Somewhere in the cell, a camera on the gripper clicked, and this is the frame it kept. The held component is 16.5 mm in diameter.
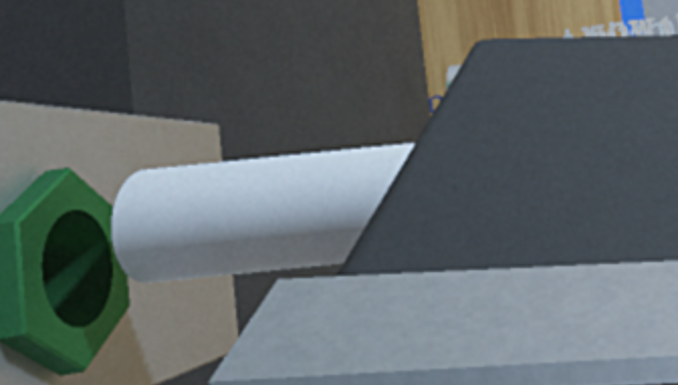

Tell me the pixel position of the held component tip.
(148, 225)
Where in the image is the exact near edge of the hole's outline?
(42, 274)
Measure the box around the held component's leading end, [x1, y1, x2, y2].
[111, 170, 180, 283]
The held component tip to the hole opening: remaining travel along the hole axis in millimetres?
9 mm
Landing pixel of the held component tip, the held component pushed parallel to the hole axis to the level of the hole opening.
(85, 235)
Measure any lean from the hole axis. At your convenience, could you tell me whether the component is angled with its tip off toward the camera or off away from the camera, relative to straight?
Away
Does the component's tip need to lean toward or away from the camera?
It needs to lean toward the camera.
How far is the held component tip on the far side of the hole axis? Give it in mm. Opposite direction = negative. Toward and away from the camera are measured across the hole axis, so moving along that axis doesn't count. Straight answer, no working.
+2
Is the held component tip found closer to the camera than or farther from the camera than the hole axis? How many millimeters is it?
Farther, 2 mm
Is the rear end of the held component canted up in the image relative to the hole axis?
No
